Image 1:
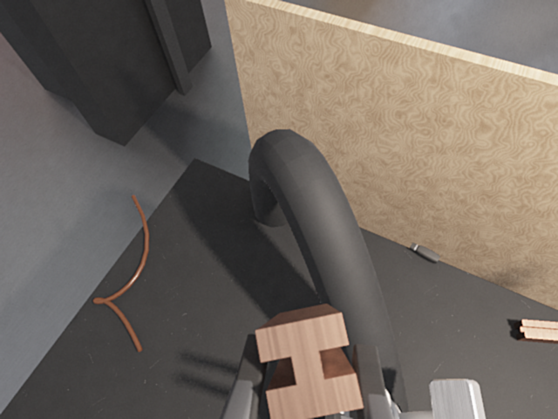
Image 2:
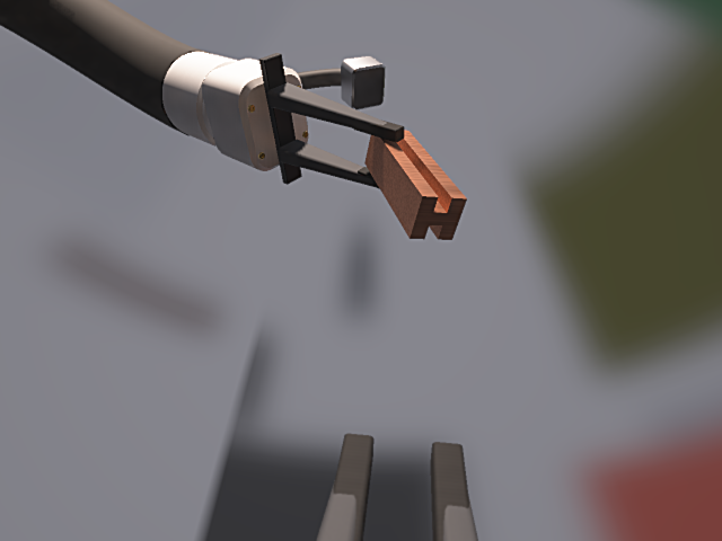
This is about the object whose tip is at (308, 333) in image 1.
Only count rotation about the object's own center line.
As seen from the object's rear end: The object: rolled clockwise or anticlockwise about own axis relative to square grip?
anticlockwise

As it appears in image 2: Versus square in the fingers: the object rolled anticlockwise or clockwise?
clockwise

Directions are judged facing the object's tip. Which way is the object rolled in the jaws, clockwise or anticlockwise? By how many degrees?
clockwise, 16 degrees

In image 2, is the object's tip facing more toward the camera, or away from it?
toward
